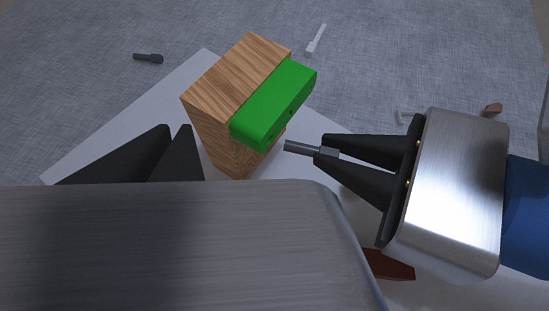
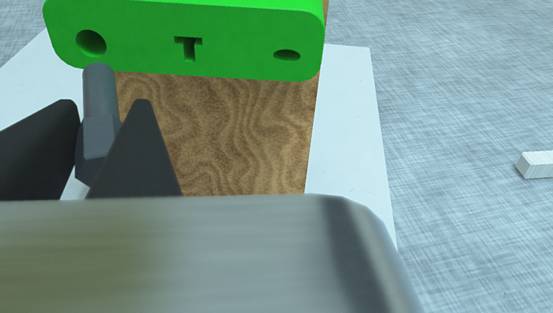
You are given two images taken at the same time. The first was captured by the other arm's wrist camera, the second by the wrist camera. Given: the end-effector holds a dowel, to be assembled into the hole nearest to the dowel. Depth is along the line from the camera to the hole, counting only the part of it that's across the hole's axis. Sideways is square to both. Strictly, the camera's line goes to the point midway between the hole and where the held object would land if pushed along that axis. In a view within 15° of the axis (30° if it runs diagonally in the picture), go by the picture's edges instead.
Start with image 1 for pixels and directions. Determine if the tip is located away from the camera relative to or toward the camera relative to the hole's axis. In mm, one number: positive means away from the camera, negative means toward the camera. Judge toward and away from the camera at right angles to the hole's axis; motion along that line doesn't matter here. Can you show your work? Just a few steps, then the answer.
Image 1: tip at (284, 144), hole at (269, 139)
Image 2: tip at (98, 75), hole at (91, 43)
Let g be the gap along the axis, d the offset away from image 1's camera, and s the offset downward in image 1
s ≈ -2.3 mm
In image 1 it looks 12.7 mm out along the axis: 0.95 g + 0.3 d = 12.7
In image 2 it looks 7.5 mm across the axis (right is positive): 0.93 d - 0.38 s = 7.5
Solving: g = 11.1 mm, d = 7.1 mm
=> 7.1
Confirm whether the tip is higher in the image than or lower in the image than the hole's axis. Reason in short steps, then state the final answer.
Tip at (284, 144), hole at (269, 139)
Gap along the axis ≈ 11.1 mm
Pushed straight in, it lands at (273, 138)
Its miss has a component of 2.7 px up in the image
Scale that way ≈ 1.18 px/mm
Offset = 2.7 / 1.18 = 2.3 mm
=> higher
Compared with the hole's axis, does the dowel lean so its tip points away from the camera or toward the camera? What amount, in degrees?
12 degrees toward
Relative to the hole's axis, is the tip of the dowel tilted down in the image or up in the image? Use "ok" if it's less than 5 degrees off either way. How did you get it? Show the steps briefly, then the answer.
Tip at (284, 144)
30 mm back along its center line: (319, 152)
If it were straight, that would be at (315, 162)
The difference has a component of 10.5 px up in the image
At about 1.21 px/mm, that's 10.5 / 1.21 = 8.7 mm
Its rear end leans asin(8.7 / 30) = 17° that way, so its tip points down in the image
=> down
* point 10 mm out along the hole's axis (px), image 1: (279, 145)
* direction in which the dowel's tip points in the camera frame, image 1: [-0.97, -0.23, 0.07]
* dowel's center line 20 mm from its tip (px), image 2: (101, 112)
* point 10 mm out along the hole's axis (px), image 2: (80, 58)
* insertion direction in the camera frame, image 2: [0.04, -0.65, 0.75]
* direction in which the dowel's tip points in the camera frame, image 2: [-0.31, -0.67, 0.67]
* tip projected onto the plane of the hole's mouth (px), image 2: (109, 58)
